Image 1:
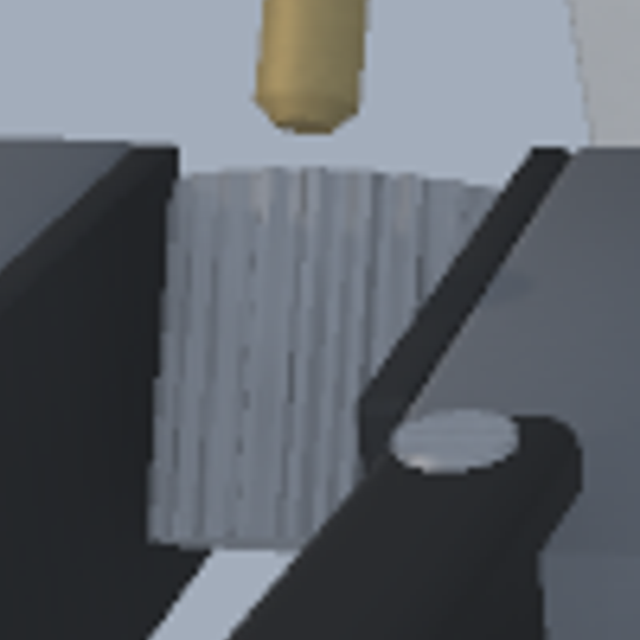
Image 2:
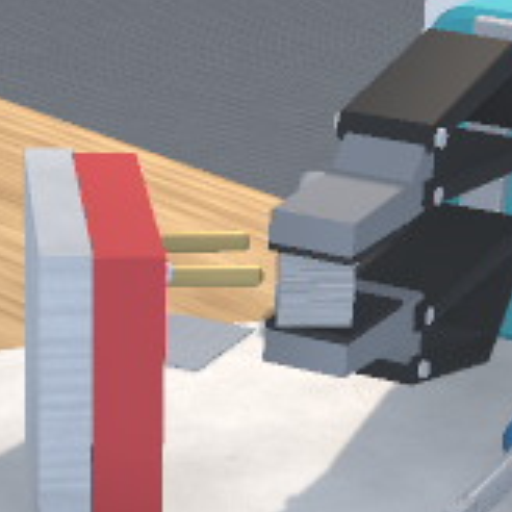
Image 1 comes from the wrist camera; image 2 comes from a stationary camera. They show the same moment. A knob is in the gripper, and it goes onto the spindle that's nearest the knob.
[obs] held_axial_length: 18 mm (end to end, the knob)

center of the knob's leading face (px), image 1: (361, 198)
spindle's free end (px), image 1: (304, 127)
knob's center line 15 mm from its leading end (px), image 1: (342, 486)
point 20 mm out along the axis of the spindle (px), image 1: (269, 505)
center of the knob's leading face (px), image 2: (277, 288)
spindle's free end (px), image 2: (262, 275)
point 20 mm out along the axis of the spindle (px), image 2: (342, 274)
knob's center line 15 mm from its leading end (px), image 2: (338, 289)
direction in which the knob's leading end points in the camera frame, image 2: [-1.00, -0.01, -0.05]
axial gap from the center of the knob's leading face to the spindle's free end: 4 mm
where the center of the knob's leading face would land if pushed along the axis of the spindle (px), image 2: (262, 288)
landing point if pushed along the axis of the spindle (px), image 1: (367, 127)
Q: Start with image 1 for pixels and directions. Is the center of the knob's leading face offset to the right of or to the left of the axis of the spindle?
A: right
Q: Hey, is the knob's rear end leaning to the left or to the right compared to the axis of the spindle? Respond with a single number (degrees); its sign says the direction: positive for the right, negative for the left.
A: +1
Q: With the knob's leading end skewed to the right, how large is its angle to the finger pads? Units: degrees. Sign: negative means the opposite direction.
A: +1
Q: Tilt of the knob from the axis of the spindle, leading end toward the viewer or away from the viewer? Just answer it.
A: toward
